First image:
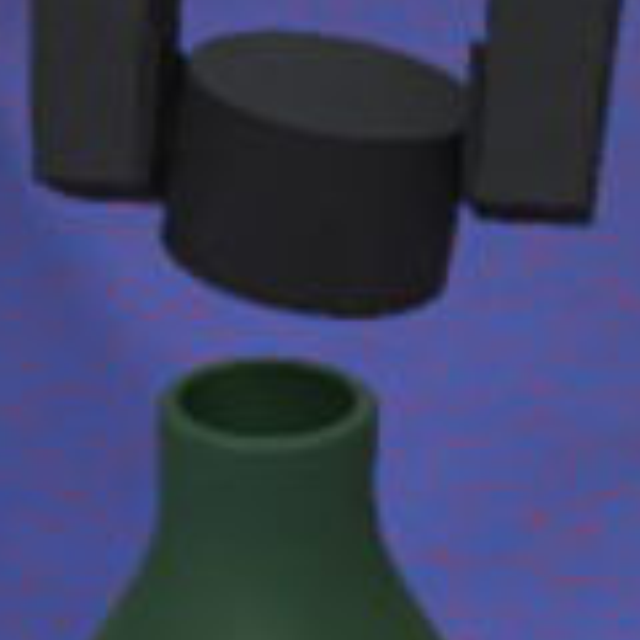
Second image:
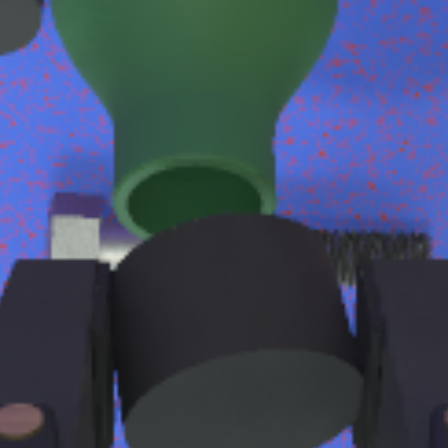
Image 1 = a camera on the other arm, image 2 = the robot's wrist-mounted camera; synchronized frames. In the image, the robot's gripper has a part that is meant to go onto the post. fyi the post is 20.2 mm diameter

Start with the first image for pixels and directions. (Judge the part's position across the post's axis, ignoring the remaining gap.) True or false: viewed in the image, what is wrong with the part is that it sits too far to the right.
True
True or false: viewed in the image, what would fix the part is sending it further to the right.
False
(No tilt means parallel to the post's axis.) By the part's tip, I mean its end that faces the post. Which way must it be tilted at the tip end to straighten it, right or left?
right
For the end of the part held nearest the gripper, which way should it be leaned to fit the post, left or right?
left
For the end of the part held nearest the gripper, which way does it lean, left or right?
right
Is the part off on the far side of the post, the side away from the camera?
Yes
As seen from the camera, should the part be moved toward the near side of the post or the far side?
near
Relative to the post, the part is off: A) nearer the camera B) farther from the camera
B
